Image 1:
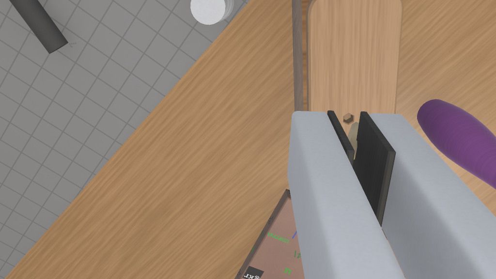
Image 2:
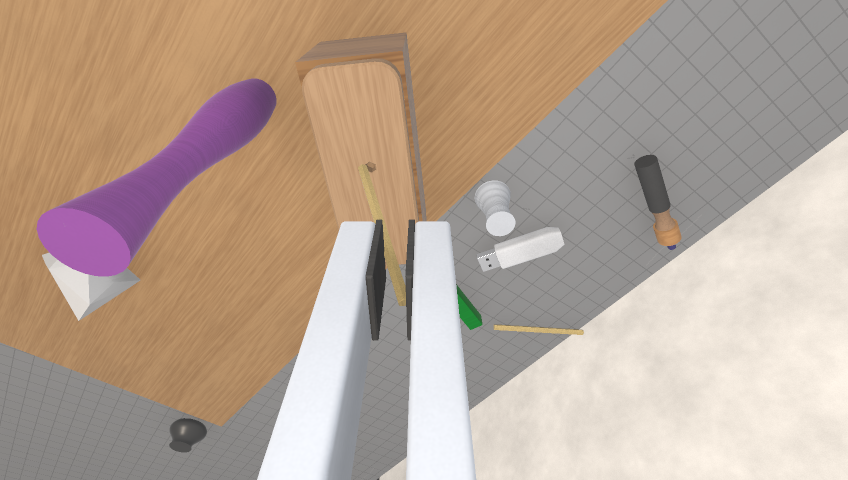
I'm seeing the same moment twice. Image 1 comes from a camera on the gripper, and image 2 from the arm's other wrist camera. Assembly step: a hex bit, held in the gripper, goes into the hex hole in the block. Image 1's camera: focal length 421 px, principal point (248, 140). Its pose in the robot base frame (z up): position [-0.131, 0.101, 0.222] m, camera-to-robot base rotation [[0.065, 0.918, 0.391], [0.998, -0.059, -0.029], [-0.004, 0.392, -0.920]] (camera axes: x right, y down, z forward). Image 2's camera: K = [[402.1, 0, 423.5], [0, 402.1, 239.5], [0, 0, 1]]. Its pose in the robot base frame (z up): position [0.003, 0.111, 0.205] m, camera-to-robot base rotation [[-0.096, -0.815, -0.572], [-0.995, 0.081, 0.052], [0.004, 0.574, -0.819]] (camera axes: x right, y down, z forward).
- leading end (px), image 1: (356, 126)
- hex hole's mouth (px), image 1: (348, 118)
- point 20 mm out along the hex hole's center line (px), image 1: (359, 136)
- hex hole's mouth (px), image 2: (370, 167)
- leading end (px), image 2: (362, 167)
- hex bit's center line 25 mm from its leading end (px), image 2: (375, 209)
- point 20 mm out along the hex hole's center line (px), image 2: (364, 190)
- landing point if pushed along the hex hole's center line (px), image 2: (363, 163)
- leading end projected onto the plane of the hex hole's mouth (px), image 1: (354, 123)
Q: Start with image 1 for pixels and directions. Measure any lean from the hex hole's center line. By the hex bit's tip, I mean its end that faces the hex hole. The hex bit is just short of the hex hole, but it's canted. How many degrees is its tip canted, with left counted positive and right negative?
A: -15.9°
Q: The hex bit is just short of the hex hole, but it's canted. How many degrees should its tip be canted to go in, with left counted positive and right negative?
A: +15.9°
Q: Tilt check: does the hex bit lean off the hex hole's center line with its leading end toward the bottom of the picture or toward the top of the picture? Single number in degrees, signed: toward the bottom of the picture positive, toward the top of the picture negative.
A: 13.5
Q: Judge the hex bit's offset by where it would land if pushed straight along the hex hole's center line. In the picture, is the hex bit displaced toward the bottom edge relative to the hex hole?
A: Yes
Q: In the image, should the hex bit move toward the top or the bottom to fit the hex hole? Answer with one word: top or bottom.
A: top
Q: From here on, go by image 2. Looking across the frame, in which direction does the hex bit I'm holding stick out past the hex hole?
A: To the left.
